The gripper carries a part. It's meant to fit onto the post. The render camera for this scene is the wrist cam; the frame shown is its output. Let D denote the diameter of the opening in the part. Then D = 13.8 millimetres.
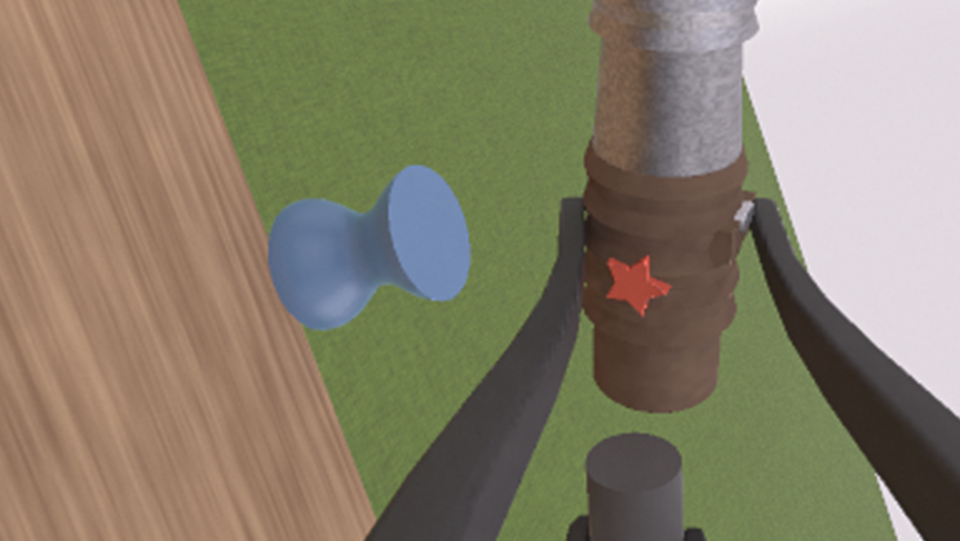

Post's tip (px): (633, 461)
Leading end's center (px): (654, 374)
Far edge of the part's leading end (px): (653, 338)
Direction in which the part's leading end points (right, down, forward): [-0.01, 0.91, 0.42]
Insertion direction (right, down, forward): [0.05, 0.94, 0.35]
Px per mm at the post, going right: 7.6
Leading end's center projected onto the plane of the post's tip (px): (655, 392)
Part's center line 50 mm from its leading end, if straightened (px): (643, 41)
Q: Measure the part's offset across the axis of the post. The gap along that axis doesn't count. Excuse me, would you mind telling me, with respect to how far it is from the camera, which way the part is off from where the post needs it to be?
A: Too far from the camera
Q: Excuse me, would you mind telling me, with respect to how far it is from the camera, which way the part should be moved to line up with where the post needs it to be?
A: Nearer the camera
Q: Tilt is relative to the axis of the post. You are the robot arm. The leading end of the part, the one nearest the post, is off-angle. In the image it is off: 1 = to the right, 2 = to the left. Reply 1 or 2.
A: 2
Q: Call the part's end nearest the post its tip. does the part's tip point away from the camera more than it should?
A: yes
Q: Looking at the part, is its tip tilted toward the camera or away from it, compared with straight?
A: away
